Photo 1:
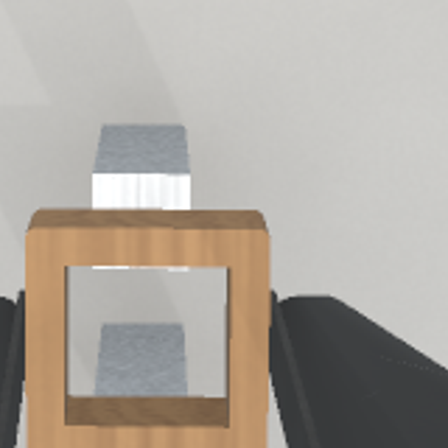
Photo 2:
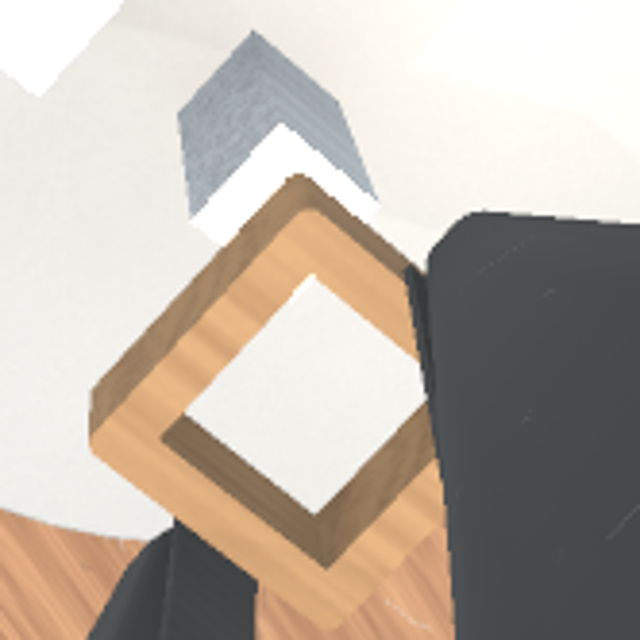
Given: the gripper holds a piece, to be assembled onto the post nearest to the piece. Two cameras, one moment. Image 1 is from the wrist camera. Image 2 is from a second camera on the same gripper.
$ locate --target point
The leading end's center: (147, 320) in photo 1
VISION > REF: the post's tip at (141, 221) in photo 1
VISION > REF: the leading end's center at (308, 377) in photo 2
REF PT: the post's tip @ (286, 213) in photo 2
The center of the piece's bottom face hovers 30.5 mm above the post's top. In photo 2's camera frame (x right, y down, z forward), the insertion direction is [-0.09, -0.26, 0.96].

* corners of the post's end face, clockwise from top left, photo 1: (92, 173), (190, 174), (189, 269), (92, 268)
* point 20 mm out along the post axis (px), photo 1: (139, 274)
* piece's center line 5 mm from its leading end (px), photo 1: (147, 339)
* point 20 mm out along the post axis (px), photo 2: (312, 313)
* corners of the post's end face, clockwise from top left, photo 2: (281, 122), (380, 206), (290, 302), (191, 221)
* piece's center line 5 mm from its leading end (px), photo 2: (316, 411)
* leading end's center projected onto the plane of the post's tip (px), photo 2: (269, 213)
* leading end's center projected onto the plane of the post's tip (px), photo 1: (148, 231)

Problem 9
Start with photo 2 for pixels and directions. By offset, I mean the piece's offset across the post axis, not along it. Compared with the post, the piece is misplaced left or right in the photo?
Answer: Left

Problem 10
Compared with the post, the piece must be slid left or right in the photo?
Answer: Right

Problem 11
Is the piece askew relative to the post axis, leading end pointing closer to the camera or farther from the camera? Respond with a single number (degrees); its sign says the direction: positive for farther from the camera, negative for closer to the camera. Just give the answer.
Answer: 0

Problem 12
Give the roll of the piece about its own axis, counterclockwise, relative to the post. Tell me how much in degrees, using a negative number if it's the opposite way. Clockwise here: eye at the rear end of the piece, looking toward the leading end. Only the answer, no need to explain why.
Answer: 0

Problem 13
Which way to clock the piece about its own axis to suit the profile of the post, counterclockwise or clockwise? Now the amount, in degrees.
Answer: 0 deg

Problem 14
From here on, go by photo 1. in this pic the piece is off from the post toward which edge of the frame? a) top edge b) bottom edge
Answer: b

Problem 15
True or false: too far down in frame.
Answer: True

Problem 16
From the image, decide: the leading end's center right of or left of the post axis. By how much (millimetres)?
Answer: right, 0.8 mm
